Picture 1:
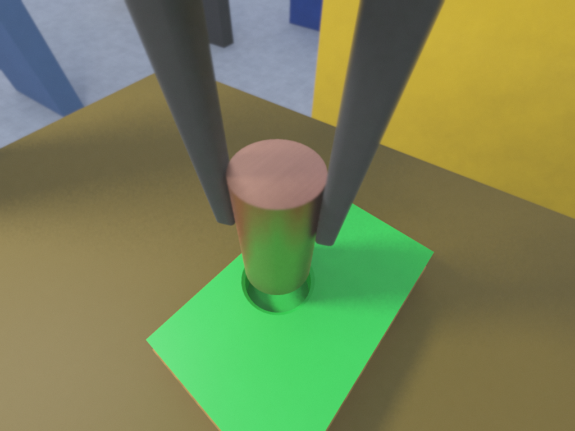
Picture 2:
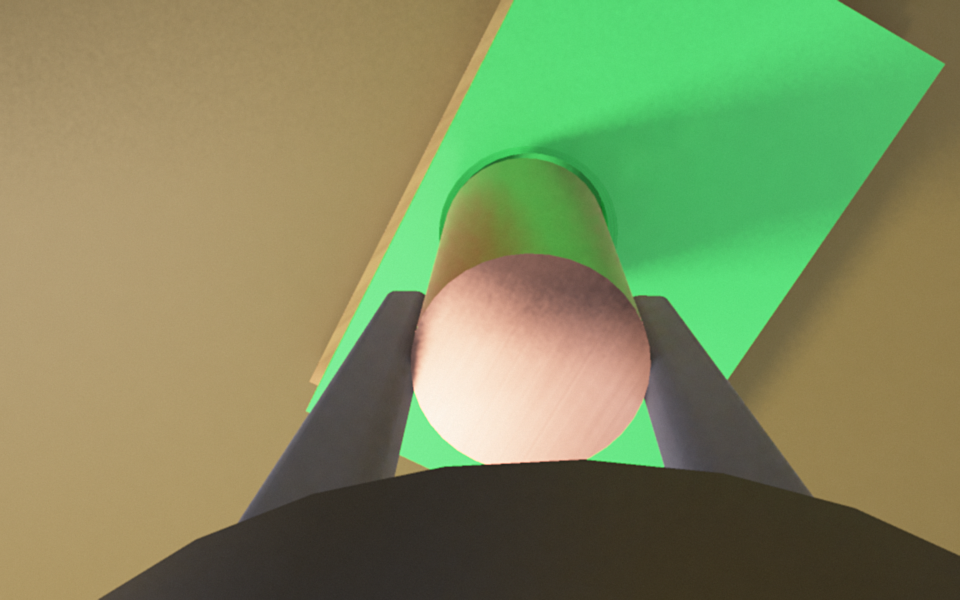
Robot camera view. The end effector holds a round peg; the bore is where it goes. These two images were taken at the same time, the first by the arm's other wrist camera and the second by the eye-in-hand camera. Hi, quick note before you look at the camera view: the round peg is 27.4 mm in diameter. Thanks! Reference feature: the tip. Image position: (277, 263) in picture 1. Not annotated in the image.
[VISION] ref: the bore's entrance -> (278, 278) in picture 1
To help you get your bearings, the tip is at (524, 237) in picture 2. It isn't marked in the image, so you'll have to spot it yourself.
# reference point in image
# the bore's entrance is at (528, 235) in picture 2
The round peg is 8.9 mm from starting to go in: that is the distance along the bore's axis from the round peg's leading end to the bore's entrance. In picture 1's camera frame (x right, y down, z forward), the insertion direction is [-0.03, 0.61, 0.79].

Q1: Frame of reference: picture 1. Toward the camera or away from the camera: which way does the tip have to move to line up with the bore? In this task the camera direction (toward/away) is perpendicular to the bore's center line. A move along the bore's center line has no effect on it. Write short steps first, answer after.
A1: Picture 1: tip at (277, 263), bore at (278, 278)
Picture 2: tip at (524, 237), bore at (528, 235)
Let g be the gap along the axis, d the offset away from picture 1's camera, and s the offset to the right in picture 1
s ≈ -0.3 mm
In picture 1 it looks 5.9 mm out along the axis: 0.43 g + 0.9 d = 5.9
In picture 2 it looks 0.4 mm out along the axis: 0.28 g - 0.95 d - 0.16 s = 0.4
Solving: g = 9.0 mm, d = 2.3 mm
Answer: Toward
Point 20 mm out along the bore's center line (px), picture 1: (278, 255)
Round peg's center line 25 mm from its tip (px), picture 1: (277, 229)
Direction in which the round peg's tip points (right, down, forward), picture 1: [-0.03, 0.61, 0.79]
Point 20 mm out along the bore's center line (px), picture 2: (530, 270)
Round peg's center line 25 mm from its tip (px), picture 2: (526, 286)
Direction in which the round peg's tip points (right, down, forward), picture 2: [0.03, -0.34, 0.94]
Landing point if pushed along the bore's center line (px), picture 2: (523, 223)
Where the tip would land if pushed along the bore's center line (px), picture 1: (277, 273)

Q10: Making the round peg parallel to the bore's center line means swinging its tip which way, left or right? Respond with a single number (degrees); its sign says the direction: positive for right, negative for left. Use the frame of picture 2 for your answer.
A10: 0

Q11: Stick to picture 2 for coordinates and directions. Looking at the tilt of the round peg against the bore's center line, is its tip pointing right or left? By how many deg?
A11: 0°
